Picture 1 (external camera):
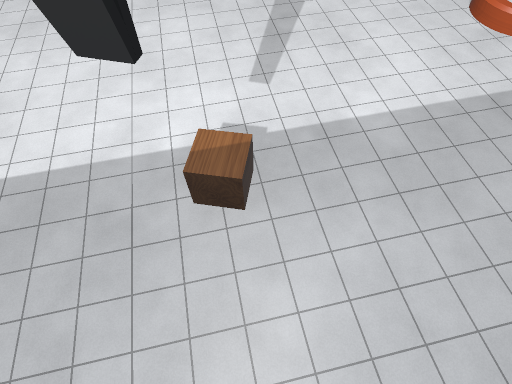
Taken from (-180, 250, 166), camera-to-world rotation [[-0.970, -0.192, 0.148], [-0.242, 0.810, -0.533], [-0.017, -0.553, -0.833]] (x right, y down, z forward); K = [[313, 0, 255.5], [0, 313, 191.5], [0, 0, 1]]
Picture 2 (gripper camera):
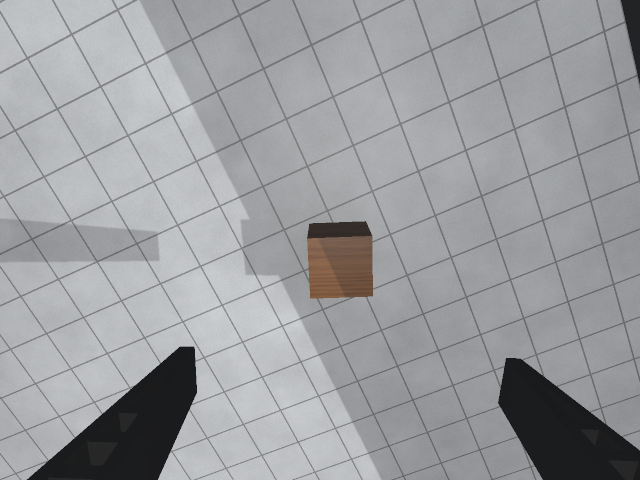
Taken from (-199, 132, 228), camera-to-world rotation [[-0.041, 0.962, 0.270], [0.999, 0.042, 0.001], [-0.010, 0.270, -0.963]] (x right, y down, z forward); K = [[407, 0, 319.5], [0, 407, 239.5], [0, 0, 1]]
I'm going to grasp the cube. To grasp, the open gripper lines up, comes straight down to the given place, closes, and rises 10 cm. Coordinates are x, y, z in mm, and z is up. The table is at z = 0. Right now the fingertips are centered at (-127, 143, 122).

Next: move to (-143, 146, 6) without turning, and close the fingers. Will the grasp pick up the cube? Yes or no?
Yes

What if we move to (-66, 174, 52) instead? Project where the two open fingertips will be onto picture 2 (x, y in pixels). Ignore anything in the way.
(305, 397) and (487, 404)

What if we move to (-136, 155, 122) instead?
(236, 343) and (548, 354)

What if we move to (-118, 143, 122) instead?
(197, 395) and (497, 406)

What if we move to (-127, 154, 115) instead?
(239, 359) and (530, 370)

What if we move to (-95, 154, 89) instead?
(252, 393) and (482, 401)
